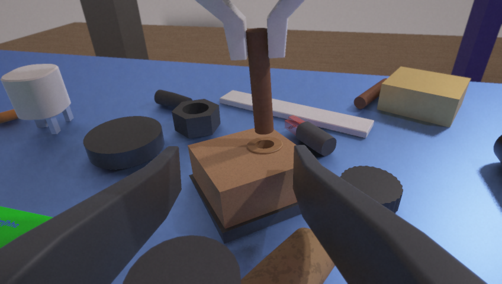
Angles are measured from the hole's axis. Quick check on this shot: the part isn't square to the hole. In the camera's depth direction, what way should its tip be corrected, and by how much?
Toward the camera, 3°

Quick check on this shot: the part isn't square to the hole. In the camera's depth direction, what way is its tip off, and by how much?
Away from the camera, 3°

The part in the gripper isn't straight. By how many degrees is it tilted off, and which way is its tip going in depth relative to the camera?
3°, tip away from the camera

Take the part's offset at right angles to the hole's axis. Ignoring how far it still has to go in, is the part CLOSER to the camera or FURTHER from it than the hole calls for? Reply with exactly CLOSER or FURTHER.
FURTHER
